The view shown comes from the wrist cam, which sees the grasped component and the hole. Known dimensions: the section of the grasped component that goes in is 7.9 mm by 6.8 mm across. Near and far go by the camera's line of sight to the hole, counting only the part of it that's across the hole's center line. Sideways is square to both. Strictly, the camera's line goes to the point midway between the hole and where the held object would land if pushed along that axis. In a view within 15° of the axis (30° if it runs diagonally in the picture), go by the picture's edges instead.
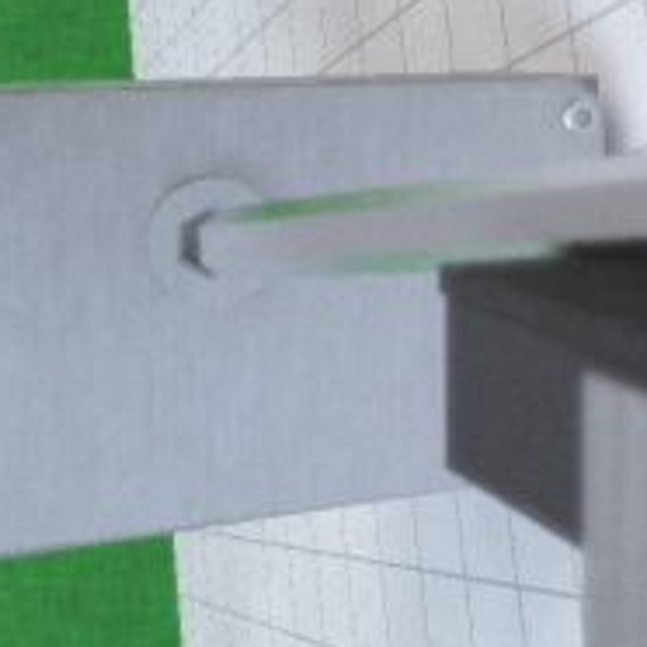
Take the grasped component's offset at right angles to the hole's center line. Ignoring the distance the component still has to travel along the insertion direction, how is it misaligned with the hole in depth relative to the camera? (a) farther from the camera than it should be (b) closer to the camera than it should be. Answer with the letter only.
b
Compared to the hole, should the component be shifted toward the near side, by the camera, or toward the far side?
Toward the far side, 9 mm.
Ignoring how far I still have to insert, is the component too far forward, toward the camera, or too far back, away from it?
It's too far forward.
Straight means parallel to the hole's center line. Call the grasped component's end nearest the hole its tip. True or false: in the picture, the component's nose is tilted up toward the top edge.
False
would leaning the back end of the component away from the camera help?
no
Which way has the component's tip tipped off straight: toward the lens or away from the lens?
Toward the lens, by 6.1°.
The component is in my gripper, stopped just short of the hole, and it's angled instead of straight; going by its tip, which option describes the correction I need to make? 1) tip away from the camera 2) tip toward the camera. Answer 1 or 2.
1
